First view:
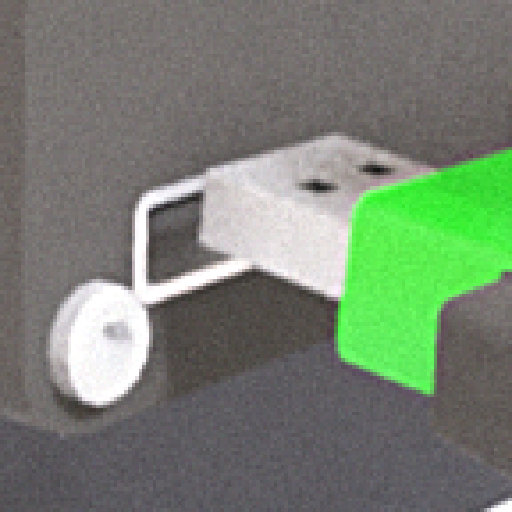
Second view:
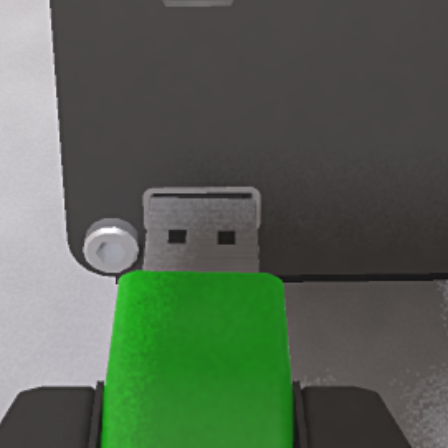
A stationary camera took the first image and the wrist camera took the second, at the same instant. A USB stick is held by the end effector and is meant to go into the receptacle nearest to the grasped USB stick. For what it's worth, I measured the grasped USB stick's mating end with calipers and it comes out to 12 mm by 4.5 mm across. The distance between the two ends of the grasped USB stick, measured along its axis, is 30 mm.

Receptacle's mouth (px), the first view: (213,225)
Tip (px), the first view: (268,187)
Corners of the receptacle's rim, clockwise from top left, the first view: (144,207), (280,163), (278,243), (143,290)
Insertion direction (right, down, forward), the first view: [-0.78, -0.11, 0.62]
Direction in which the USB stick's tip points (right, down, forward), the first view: [-0.76, -0.20, 0.62]
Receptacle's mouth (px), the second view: (201,210)
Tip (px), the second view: (202,211)
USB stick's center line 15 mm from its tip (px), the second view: (200,331)
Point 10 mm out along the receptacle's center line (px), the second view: (202,274)
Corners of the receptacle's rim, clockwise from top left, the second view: (149,193), (253,192), (253,226), (150,227)
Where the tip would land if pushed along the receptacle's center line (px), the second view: (202,188)
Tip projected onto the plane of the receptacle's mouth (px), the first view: (215,174)
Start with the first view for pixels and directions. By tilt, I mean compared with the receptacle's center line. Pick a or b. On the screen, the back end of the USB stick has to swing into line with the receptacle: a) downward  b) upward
b
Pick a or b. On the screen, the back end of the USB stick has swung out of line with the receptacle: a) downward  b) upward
a
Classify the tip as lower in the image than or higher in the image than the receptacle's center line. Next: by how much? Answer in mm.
3 mm higher
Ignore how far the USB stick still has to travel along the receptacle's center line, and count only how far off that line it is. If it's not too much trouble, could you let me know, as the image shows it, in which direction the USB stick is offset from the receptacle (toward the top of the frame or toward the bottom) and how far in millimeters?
Toward the top of the frame, 3 mm
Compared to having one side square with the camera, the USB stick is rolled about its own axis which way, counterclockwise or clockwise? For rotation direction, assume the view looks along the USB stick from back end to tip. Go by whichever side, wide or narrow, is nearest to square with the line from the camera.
Counterclockwise
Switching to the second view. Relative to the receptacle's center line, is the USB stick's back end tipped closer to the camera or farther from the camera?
Farther
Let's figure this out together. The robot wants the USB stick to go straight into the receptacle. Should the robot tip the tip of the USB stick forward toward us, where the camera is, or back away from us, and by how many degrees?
Back away from us, 5.3 degrees.
